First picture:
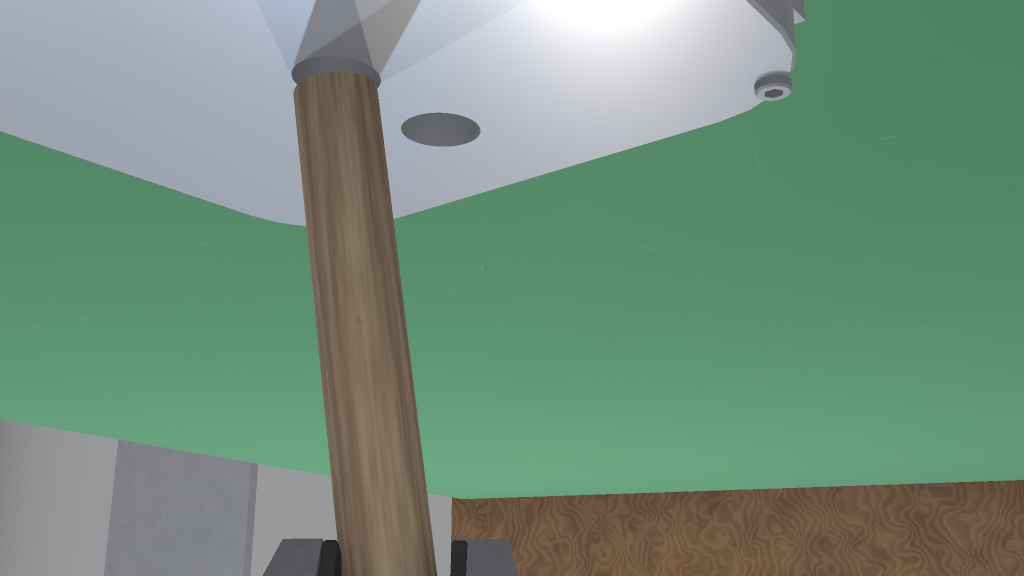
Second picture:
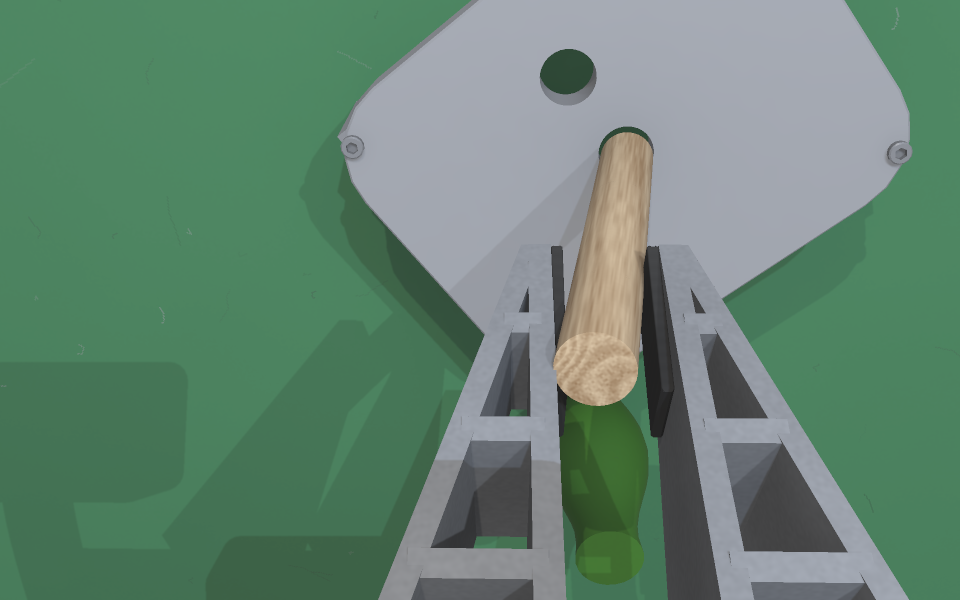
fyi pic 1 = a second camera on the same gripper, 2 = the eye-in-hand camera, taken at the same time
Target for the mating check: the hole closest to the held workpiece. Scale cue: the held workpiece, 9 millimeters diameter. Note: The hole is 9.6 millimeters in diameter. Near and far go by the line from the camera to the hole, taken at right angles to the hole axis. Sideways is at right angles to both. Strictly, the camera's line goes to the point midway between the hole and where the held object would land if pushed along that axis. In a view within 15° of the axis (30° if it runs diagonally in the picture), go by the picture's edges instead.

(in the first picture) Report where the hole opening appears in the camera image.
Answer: (336, 78)

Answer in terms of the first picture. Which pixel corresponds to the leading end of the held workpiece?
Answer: (335, 92)

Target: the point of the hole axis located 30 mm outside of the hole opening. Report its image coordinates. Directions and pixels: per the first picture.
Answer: (322, 347)

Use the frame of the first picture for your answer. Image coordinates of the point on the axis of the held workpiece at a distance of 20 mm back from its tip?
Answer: (355, 267)

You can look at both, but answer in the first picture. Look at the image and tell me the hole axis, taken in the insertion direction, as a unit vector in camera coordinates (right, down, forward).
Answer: [0.00, -0.96, 0.28]

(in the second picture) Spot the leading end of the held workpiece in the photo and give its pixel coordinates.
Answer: (626, 157)

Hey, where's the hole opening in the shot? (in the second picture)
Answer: (626, 153)

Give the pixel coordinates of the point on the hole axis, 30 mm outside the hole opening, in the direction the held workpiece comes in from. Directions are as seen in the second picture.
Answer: (646, 216)

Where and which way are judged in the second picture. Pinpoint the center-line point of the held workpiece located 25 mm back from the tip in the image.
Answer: (619, 207)

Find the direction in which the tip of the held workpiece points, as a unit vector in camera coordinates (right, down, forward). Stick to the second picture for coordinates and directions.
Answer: [0.17, -0.43, 0.89]

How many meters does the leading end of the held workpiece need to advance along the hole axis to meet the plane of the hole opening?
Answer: 0.0018 m

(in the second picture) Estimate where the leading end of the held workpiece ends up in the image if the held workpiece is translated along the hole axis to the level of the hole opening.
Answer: (625, 154)

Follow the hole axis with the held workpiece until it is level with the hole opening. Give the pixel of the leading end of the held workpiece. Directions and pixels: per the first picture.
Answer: (336, 77)

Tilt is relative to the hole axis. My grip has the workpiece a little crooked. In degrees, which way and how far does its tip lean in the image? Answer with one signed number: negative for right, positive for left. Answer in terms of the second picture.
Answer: -7.7°

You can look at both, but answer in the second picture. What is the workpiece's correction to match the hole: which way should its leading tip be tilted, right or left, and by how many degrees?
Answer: Left, 7.7 degrees
